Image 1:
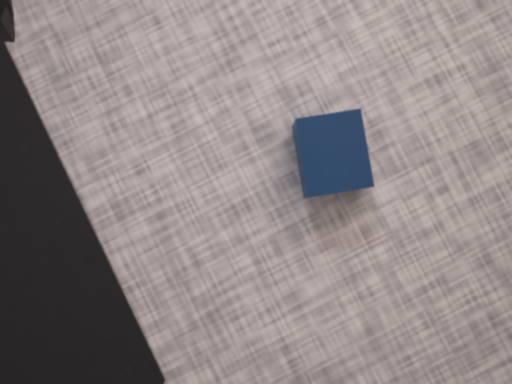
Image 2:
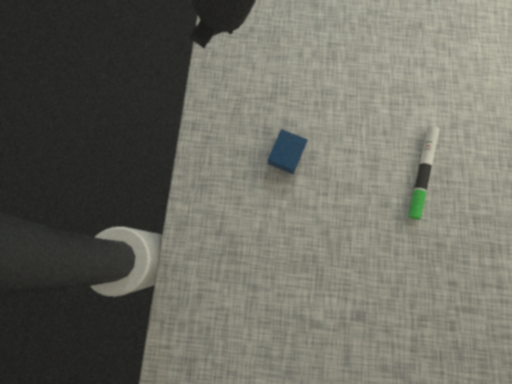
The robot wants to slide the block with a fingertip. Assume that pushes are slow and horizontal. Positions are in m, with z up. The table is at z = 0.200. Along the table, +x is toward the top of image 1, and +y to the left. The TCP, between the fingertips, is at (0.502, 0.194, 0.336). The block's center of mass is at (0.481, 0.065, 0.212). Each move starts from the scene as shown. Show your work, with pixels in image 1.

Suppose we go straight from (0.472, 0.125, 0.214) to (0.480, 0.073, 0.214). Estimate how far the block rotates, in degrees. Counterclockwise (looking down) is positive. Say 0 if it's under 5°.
Center of mass: (330, 155)
Path: (240, 168) to (319, 156)
The line of the push goes through the center of mass.
That leaves almost no lever to turn it.
Answer: 0

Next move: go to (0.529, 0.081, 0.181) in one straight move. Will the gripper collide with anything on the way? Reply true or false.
Path of the gripper's tip: (6, 27) to (300, 98)
Height above the table: 0.136 m to -0.019 m
After 0.170 m, a finger hits the table at (286, 93).
Answer: true

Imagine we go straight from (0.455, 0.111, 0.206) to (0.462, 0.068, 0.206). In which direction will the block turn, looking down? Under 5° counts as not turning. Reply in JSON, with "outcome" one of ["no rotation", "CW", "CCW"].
Center of mass: (330, 155)
Path: (260, 194) to (326, 184)
Looking along the push, its line passes 0.018 m right of the center of mass.
Pushing on the right turns it counterclockwise.
Answer: {"outcome": "CCW"}

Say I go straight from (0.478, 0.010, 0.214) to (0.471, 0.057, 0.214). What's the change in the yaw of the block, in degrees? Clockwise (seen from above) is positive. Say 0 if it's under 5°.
Center of mass: (330, 155)
Path: (415, 158) to (344, 169)
Looking along the push, its line passes 0.011 m left of the center of mass.
Pushing on the left turns it clockwise.
Answer: 15

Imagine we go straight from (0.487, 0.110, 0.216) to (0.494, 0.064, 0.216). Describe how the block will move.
Center of mass: (330, 155)
Path: (262, 144) to (333, 133)
Looking along the push, its line passes 0.013 m left of the center of mass.
Pushing on the left turns it clockwise.
Answer: It slides, and turns clockwise by about 30° (seen from above).

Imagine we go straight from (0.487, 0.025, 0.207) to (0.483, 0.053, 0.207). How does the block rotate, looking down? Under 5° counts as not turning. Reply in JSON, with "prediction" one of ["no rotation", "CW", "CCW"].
Center of mass: (330, 155)
Path: (388, 147) to (347, 153)
The line of the push goes through the center of mass.
That leaves almost no lever to turn it.
Answer: {"prediction": "no rotation"}
